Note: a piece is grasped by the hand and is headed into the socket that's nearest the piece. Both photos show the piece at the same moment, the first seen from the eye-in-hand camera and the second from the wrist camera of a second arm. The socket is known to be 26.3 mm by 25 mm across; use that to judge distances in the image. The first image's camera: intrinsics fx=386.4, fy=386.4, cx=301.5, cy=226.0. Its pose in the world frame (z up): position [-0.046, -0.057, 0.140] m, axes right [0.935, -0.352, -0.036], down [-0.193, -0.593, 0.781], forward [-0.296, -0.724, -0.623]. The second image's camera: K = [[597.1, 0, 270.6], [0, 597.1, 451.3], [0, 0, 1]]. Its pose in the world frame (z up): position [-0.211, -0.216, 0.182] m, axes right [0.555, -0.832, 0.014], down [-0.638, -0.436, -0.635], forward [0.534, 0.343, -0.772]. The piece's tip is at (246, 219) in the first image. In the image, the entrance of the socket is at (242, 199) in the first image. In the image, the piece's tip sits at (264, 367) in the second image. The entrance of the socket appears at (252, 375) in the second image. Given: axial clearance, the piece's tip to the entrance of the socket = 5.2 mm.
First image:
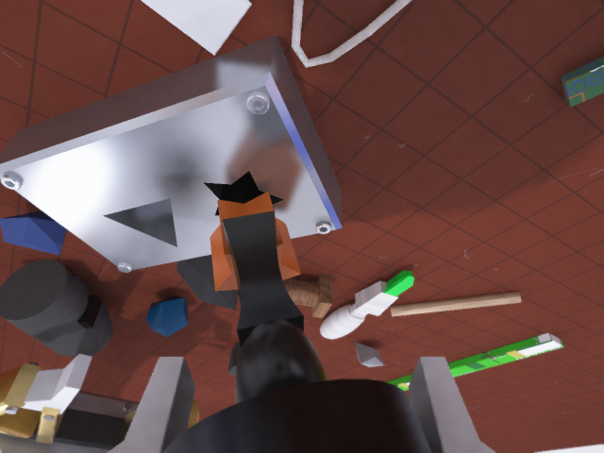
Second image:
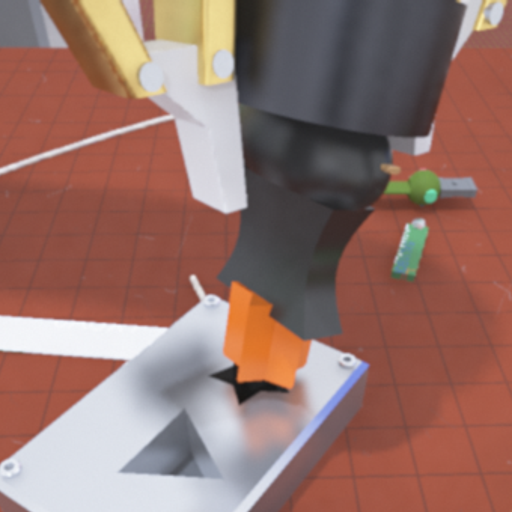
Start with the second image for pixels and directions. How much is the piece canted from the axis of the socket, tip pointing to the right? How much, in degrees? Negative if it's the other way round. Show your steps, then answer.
Tip at (264, 367)
50 mm back along its center line: (296, 192)
If it were straight, that would be at (265, 209)
The difference has a component of 32.8 px to the right
At about 4.12 px/mm, that's 32.8 / 4.12 = 8.0 mm
Its tail end leans asin(8.0 / 50) = 9° that way, so its tip points to the left
Final answer: -9
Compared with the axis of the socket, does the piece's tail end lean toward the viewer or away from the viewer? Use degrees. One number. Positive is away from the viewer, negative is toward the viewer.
14
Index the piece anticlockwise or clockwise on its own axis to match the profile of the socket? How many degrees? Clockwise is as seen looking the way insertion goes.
Anticlockwise, 21 degrees
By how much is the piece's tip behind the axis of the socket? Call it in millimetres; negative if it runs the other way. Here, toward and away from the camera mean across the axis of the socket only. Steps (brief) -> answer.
The second image: tip at (264, 367), socket at (252, 375)
The first image: tip at (246, 219), socket at (242, 199)
Let g be the gap along the axis, d the offset away from the second image's camera, and s the offset to the right in the second image
s ≈ 3.6 mm
In the second image it looks 2.1 mm out along the axis: 0.73 g + 0.69 d - 0.01 s = 2.1
In the first image it looks 6.2 mm out along the axis: 0.75 g - 0.62 d + 0.24 s = 6.2
Solving: g = 5.2 mm, d = -2.4 mm
Final answer: -2.4
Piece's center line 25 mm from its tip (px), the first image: (258, 278)
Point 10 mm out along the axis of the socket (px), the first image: (238, 223)
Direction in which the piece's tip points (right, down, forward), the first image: [-0.23, -0.69, 0.69]
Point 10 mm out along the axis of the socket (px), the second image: (252, 350)
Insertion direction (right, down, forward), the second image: [-0.01, 0.63, 0.77]
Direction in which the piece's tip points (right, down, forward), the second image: [-0.17, 0.79, 0.58]
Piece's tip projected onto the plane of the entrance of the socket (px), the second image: (264, 380)
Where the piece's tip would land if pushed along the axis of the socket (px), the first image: (248, 207)
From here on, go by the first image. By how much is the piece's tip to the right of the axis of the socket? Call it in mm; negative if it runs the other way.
2.5
